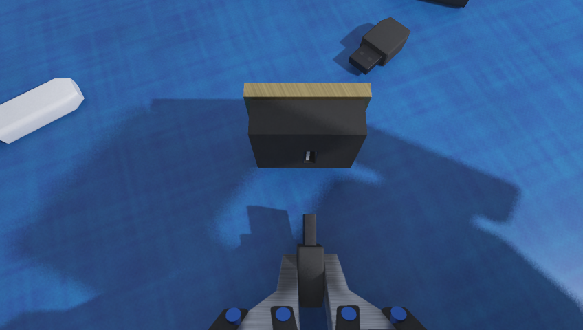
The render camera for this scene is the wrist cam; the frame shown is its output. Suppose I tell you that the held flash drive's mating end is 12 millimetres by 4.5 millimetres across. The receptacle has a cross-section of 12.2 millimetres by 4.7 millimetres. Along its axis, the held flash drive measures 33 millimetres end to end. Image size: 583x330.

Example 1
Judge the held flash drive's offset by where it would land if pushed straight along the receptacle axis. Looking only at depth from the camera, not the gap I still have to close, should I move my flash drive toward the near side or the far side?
Toward the near side.
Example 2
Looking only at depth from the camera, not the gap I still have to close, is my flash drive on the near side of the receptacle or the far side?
It's on the far side.
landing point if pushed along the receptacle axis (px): [308, 161]
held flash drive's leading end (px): [309, 214]
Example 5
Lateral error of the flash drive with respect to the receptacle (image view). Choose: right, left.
Left
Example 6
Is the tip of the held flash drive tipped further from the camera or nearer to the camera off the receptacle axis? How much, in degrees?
nearer, 11°
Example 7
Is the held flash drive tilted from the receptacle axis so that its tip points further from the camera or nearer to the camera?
nearer
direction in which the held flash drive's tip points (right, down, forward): [0.00, -0.99, 0.16]
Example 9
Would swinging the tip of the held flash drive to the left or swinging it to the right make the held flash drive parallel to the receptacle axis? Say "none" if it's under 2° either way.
none
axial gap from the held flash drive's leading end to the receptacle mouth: 22.4 mm
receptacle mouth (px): [310, 157]
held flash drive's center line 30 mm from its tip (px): [309, 293]
